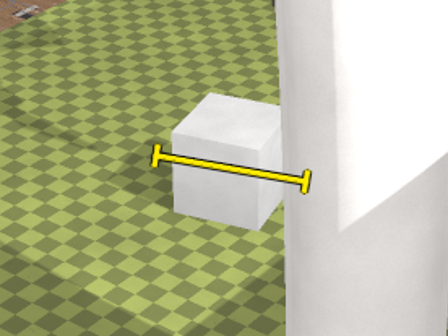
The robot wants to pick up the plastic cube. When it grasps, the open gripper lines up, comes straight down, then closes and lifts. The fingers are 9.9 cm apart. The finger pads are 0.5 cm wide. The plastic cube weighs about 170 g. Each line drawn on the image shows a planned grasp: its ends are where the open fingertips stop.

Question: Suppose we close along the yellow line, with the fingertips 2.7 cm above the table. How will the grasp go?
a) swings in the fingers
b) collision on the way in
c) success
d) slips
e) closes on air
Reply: c
